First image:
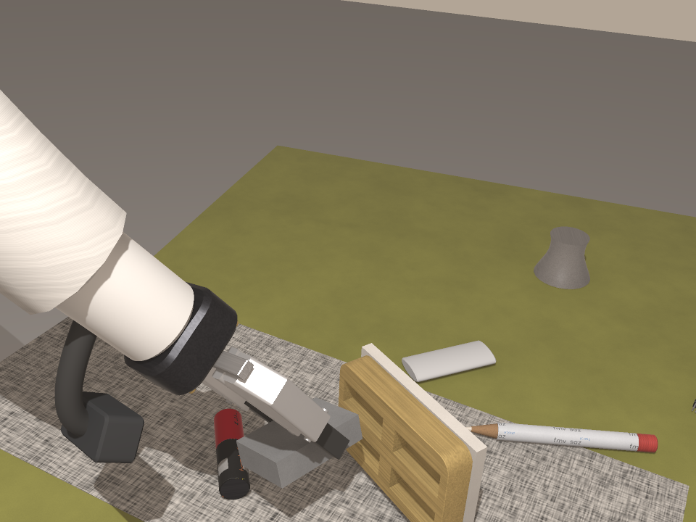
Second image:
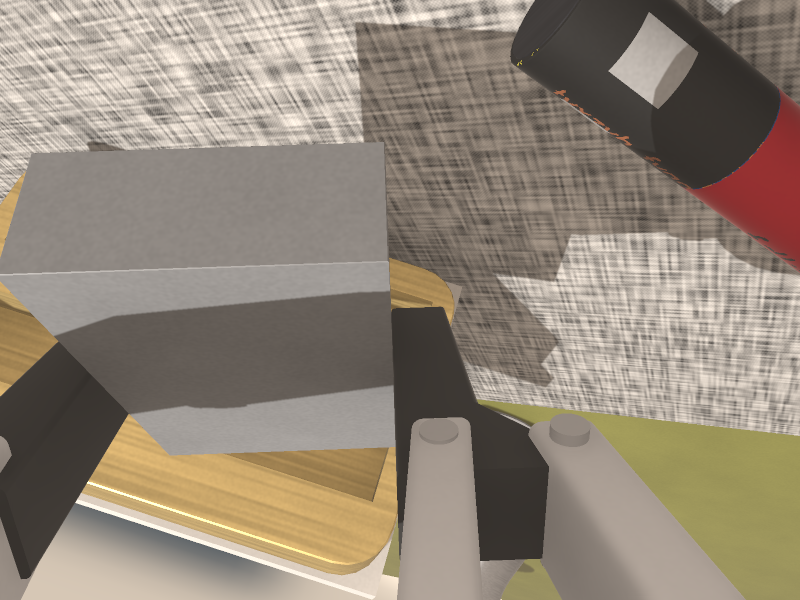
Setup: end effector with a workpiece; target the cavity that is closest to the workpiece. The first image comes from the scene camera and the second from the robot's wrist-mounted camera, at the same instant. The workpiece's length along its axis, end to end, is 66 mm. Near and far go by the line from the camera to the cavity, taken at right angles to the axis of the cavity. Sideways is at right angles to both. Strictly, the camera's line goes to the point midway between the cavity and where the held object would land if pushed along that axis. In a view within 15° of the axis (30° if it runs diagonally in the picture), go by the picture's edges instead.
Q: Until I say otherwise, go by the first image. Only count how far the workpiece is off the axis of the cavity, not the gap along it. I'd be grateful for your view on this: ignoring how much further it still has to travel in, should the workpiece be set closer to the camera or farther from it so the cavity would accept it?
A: farther
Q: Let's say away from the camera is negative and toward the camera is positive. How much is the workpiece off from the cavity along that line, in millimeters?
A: +1.4 mm
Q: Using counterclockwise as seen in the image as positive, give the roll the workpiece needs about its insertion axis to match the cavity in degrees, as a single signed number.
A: -18
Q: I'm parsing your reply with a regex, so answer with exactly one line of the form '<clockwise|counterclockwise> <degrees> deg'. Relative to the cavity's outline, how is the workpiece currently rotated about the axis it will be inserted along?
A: counterclockwise 18 deg
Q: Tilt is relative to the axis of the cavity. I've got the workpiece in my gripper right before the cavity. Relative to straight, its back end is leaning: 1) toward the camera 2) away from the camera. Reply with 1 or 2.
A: 1
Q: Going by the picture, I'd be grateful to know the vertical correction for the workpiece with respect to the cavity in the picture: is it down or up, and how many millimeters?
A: Down, 1.3 mm
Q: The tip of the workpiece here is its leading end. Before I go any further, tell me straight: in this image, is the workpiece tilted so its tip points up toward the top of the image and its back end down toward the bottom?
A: Yes
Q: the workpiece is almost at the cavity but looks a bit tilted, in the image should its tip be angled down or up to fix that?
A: its tip should be angled down.
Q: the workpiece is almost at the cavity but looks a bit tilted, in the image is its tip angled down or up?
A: its tip is angled up.
